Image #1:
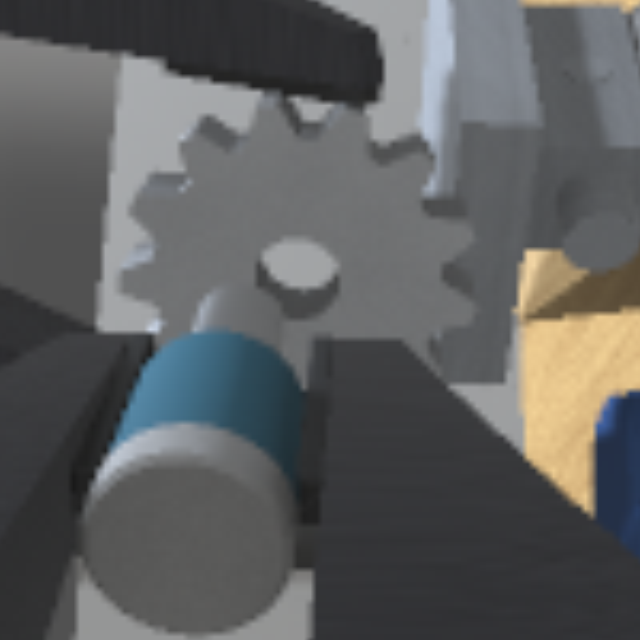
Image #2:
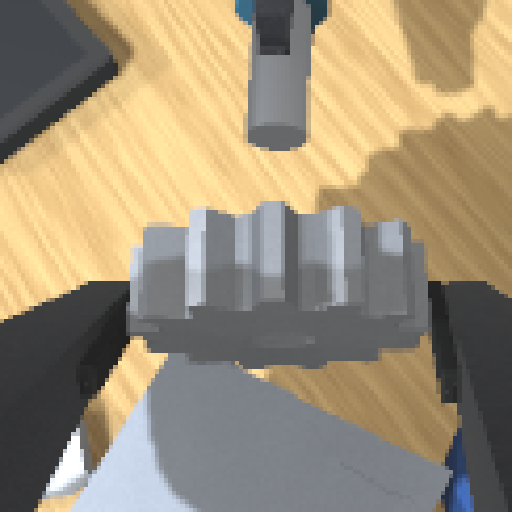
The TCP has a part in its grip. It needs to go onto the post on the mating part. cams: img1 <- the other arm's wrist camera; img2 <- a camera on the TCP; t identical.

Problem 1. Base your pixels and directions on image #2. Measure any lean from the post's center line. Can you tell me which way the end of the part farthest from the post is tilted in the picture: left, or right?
Right

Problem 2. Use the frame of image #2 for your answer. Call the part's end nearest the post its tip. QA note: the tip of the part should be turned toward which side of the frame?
Right

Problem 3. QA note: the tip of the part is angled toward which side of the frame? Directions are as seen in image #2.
Left

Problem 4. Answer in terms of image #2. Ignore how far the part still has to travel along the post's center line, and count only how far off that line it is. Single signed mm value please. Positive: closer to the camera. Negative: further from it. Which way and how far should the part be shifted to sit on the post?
5
